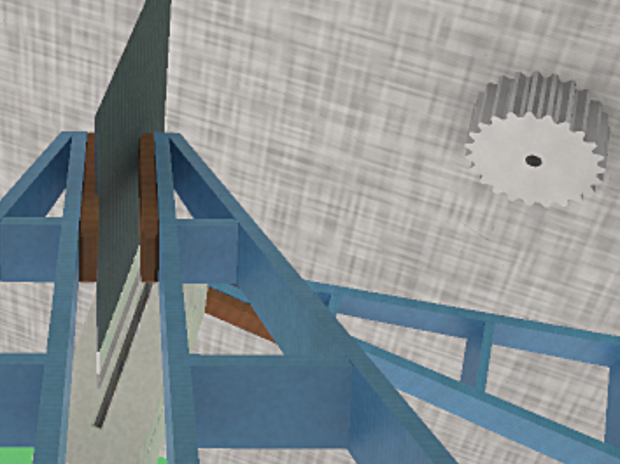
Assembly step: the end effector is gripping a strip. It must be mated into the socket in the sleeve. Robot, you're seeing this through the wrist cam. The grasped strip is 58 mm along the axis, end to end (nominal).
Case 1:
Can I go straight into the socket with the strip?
Yes. It's lined up and straight, so push it straight in.
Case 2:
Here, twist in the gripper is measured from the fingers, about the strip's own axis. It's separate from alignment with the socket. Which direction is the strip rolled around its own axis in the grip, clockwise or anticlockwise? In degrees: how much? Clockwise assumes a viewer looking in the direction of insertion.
18.2° clockwise
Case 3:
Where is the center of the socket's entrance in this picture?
(128, 340)
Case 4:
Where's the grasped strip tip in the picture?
(129, 302)
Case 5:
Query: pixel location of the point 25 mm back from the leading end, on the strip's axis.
(132, 200)
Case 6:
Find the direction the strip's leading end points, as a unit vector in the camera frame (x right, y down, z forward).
[-0.02, 0.70, 0.71]
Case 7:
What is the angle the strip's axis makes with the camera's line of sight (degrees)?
28.6
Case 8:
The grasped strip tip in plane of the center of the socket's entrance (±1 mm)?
No
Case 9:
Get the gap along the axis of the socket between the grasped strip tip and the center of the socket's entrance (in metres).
0.0106
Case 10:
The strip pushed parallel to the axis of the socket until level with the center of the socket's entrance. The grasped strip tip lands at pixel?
(128, 339)
